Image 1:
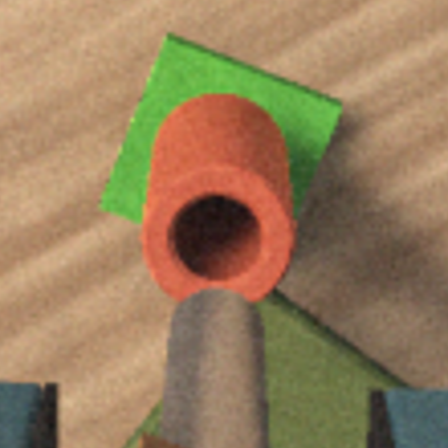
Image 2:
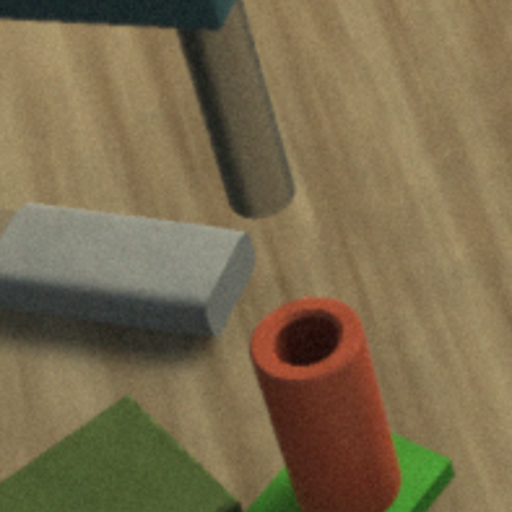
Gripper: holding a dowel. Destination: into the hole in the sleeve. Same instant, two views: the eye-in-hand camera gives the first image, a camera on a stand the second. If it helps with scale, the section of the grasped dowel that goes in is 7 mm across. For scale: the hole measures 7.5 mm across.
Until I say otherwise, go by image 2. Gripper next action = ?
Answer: It's lined up and straight, so guide it straight in.
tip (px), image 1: (216, 333)
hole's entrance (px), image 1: (218, 240)
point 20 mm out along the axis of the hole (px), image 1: (217, 317)
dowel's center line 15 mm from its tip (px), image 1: (215, 407)
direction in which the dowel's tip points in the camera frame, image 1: [0.03, -0.27, 0.96]
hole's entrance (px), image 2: (305, 337)
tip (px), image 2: (261, 194)
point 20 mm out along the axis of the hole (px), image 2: (269, 214)
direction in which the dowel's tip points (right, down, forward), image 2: [0.07, 0.74, 0.67]
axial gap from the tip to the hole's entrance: 23.0 mm
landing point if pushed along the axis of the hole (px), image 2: (303, 337)
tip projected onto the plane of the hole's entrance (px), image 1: (217, 242)
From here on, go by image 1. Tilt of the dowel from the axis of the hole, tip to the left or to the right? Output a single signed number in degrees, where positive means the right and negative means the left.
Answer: 0.0
